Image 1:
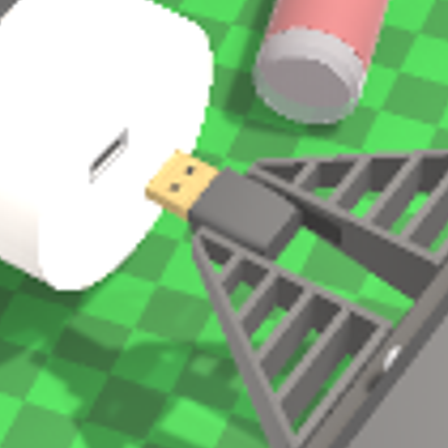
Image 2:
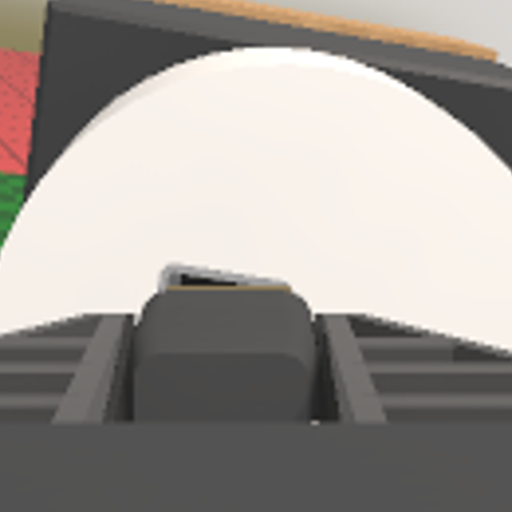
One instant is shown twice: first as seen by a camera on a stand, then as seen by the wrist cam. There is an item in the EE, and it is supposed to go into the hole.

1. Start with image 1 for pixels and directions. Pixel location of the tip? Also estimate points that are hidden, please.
[161, 173]
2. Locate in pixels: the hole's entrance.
[108, 155]
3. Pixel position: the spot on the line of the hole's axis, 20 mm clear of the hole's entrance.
[186, 195]
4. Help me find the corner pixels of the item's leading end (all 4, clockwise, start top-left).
[177, 147], [178, 160], [145, 199], [143, 186]
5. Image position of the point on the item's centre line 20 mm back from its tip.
[239, 215]
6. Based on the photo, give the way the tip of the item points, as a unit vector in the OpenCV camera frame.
[-0.78, -0.42, 0.46]
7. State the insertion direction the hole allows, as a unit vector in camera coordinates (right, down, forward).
[-0.80, -0.41, 0.45]
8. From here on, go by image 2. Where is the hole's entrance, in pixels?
[223, 303]
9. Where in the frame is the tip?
[228, 307]
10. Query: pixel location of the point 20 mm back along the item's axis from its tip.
[224, 365]
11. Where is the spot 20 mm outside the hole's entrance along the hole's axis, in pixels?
[224, 355]
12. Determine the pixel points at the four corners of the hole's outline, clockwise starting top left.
[169, 271], [285, 290], [277, 335], [162, 317]
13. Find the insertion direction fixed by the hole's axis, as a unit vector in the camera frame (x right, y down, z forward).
[-0.01, -0.30, 0.96]
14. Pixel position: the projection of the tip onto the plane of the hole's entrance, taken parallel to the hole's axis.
[227, 276]
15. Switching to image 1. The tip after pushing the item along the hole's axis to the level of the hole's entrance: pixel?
[108, 146]
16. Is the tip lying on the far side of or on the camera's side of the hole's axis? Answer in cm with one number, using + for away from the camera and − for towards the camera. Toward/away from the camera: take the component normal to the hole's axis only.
-0.24
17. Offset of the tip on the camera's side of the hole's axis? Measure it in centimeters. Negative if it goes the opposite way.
0.24
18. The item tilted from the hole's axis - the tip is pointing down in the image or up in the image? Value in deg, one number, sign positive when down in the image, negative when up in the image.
-1
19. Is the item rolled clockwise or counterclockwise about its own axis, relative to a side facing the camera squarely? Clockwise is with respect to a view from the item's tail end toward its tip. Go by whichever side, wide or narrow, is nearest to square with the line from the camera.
clockwise
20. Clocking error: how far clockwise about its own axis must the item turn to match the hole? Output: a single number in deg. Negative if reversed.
10
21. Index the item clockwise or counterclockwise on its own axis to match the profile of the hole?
clockwise
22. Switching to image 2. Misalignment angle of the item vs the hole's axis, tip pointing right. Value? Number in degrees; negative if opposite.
1
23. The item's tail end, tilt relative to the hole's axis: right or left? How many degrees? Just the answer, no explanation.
1° left
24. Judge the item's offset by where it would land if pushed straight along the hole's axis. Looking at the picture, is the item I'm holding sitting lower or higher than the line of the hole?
higher
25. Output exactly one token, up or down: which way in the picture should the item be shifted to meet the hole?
down
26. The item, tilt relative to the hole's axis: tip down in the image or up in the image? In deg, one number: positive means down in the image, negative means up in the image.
0
